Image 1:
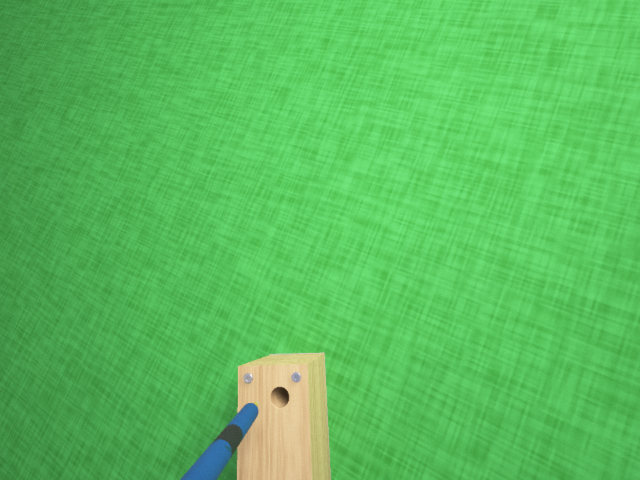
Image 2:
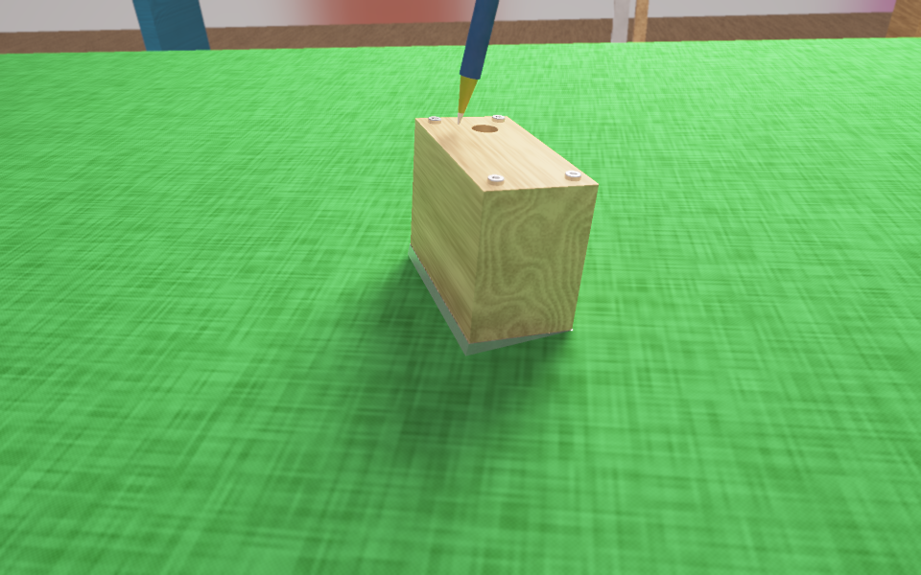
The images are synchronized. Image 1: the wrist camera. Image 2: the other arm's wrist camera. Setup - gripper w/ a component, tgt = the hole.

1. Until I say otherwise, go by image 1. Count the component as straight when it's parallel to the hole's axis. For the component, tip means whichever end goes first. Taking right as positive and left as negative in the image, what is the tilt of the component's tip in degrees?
-10°
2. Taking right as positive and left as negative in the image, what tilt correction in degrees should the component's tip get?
10°
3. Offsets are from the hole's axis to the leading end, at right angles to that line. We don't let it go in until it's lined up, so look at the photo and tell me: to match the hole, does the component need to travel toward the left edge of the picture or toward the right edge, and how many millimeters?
Toward the right edge, 10.2 mm
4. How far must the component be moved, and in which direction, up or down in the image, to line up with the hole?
2.1 mm up
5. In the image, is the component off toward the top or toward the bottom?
Bottom
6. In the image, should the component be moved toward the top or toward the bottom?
Top
